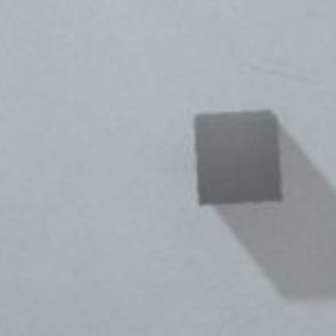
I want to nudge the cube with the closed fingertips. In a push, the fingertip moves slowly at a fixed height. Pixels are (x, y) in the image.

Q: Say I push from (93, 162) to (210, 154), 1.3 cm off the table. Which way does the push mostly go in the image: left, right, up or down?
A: right

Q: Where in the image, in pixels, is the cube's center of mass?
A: (236, 155)

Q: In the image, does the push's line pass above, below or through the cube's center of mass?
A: Through it

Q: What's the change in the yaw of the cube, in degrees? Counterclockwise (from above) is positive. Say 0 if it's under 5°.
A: 0
